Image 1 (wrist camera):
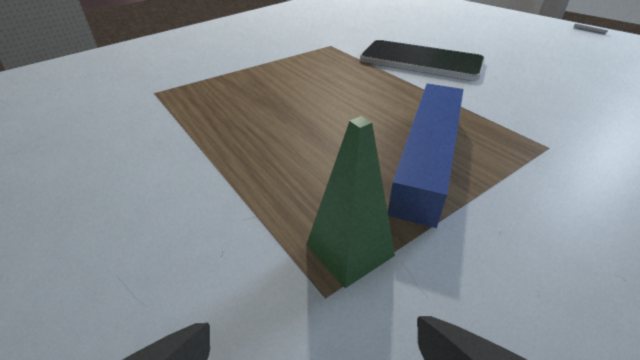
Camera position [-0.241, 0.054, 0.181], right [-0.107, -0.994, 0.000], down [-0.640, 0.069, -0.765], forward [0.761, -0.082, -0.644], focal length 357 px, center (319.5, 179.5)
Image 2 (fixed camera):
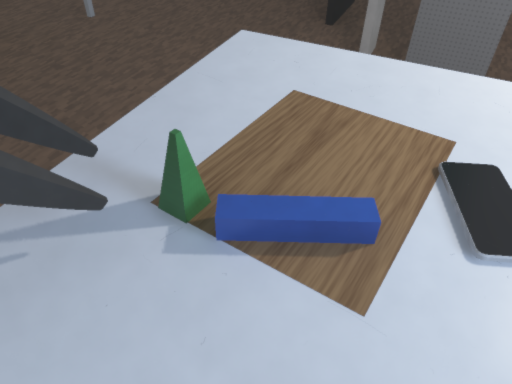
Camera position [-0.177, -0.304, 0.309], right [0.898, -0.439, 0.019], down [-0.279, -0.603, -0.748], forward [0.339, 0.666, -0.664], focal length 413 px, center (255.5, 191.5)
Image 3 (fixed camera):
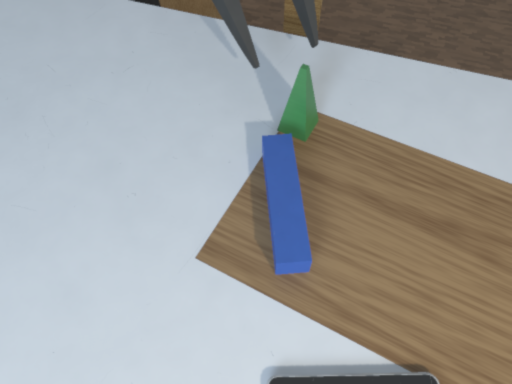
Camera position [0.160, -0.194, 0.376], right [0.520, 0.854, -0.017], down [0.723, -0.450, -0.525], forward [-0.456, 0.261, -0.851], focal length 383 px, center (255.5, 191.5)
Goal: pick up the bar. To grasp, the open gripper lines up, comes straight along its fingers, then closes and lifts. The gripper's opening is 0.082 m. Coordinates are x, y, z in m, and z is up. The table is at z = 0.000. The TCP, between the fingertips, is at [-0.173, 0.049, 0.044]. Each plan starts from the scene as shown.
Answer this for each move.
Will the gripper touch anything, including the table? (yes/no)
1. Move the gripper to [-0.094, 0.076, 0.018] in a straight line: yes
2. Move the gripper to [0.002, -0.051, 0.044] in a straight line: yes
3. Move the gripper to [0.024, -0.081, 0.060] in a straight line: yes
